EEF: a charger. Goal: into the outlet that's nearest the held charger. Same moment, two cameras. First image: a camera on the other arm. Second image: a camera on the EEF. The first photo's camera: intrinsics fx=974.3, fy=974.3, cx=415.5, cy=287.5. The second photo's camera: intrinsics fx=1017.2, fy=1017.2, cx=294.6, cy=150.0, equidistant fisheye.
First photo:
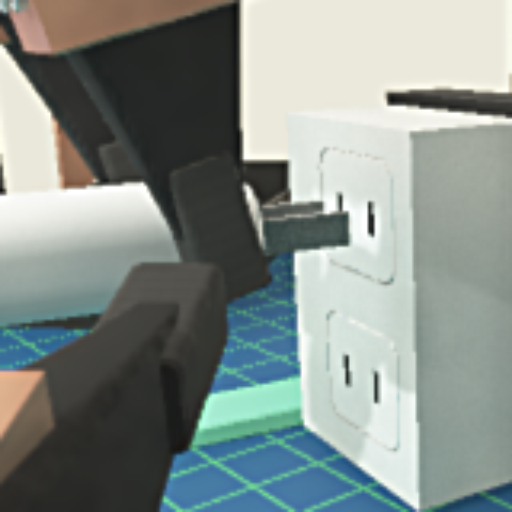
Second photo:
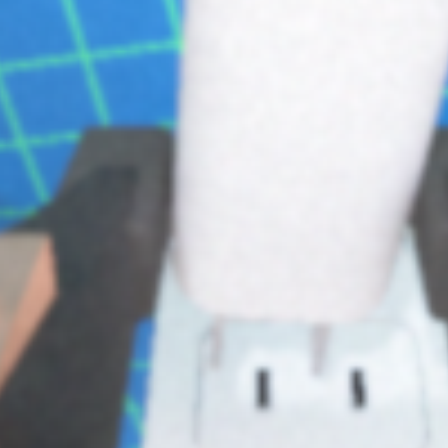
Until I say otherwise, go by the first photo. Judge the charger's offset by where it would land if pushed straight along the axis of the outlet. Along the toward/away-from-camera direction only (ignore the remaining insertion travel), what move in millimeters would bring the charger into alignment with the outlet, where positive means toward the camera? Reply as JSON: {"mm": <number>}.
{"mm": -6}
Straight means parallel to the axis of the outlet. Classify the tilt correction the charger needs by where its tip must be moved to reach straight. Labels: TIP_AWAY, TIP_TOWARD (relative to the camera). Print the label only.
TIP_AWAY
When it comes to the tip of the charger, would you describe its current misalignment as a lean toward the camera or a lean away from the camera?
Toward
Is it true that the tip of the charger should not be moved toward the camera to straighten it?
Yes
